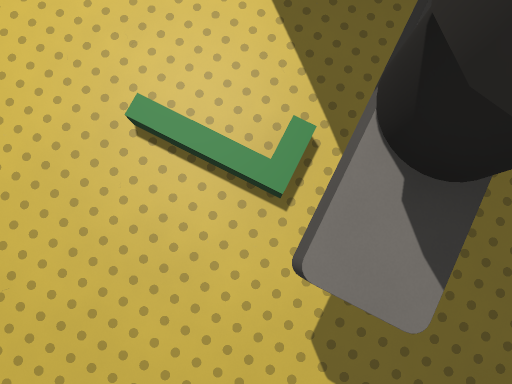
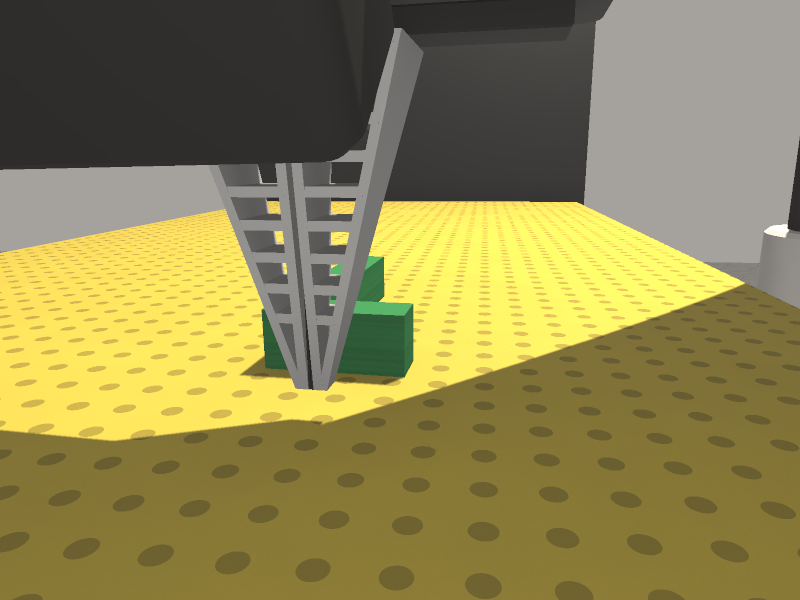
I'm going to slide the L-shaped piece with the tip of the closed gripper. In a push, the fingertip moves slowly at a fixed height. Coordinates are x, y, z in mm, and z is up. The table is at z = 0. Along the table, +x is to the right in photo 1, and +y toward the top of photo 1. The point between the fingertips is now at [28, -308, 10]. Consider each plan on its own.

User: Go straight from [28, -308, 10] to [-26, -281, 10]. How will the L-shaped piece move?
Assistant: It slides, and turns counterclockwise by about 5° (seen from above).

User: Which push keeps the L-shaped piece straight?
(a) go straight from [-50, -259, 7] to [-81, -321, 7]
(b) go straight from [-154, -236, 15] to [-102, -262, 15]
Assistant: (b)

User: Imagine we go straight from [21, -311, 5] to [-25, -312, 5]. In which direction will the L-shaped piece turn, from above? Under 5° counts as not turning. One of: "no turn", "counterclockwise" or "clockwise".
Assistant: clockwise

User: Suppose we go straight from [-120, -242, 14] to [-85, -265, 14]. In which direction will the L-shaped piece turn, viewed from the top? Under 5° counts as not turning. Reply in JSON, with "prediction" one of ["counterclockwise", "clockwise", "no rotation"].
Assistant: {"prediction": "no rotation"}

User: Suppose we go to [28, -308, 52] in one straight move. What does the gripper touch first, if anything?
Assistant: Nothing

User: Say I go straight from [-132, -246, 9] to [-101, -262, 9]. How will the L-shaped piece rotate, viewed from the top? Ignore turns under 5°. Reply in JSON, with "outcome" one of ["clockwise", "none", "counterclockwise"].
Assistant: {"outcome": "none"}

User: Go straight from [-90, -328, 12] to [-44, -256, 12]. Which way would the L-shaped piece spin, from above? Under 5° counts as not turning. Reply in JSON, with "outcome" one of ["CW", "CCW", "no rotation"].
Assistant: {"outcome": "CW"}

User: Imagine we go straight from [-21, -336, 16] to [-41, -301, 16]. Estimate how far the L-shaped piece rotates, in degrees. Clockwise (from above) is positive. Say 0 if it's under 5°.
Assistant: -10

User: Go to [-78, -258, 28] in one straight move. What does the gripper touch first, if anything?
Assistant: The L-shaped piece

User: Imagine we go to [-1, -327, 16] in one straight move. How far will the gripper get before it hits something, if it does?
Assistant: All the way

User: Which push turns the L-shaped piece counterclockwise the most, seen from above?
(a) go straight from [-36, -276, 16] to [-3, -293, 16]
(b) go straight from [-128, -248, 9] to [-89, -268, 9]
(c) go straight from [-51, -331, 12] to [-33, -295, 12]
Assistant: (c)

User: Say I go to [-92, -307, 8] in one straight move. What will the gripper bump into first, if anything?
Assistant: The L-shaped piece
